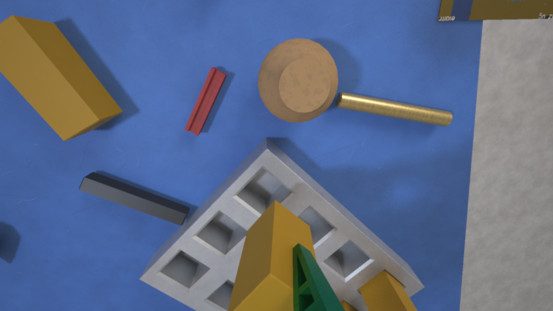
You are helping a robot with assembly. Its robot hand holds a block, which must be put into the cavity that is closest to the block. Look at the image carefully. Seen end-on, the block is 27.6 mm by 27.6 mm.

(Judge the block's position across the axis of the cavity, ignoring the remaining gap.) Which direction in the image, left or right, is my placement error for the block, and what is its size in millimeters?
Right, 7.9 mm

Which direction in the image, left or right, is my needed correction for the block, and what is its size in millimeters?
Left, 7.9 mm

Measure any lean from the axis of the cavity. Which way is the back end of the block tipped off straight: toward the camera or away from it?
The back end is tipped toward the camera.

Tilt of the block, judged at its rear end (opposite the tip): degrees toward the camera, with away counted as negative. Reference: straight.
5°

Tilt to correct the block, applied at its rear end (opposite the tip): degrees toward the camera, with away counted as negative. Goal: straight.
-5°

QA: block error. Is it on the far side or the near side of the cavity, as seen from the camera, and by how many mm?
Far side, 8.8 mm

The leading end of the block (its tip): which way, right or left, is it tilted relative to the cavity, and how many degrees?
Right, 4°

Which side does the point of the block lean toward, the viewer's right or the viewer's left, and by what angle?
The viewer's right, 4°

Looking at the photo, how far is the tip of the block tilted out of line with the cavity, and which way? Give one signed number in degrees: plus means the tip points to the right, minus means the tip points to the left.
4°

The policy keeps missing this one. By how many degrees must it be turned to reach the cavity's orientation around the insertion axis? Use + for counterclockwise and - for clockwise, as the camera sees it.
-4°

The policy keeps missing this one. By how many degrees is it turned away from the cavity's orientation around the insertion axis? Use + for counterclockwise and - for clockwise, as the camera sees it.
4°
